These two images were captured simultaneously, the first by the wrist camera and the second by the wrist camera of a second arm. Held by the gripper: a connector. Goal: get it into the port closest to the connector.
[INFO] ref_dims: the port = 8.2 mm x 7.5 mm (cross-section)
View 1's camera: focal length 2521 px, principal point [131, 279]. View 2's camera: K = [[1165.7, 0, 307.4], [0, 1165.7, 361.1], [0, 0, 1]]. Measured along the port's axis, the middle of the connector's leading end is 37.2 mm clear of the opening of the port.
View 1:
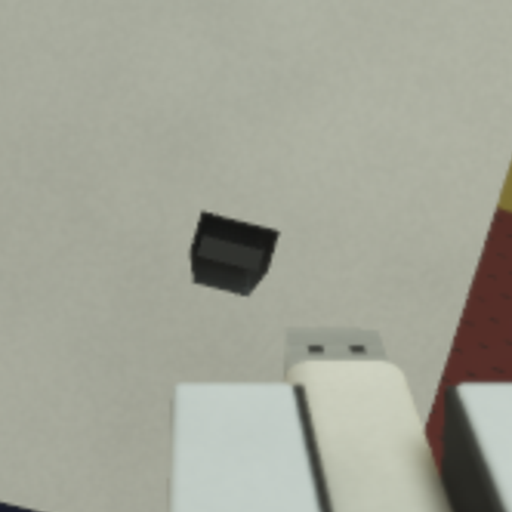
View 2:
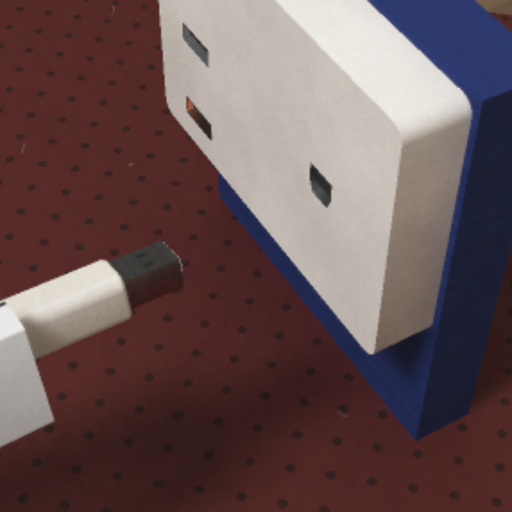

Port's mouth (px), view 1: [230, 255]
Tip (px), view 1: [329, 368]
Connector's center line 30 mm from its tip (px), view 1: [364, 498]
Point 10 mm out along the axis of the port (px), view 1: [235, 285]
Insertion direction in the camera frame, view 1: [-0.01, -0.29, 0.96]
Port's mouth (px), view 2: [320, 187]
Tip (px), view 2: [174, 264]
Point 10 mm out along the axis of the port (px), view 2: [278, 204]
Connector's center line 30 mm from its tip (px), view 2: [29, 325]
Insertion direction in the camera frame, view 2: [0.85, -0.40, 0.35]
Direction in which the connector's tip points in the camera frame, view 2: [0.85, -0.40, 0.35]
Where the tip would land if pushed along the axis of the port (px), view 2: [337, 196]
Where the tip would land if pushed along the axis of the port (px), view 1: [297, 247]
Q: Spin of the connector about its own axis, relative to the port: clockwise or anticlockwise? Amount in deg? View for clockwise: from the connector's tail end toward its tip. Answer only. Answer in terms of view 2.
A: Anticlockwise, 15°
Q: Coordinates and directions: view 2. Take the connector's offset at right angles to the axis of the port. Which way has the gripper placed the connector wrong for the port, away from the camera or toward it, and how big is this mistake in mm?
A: Toward the camera, 6 mm.
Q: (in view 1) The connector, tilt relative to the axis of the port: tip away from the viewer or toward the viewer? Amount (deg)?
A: 0°
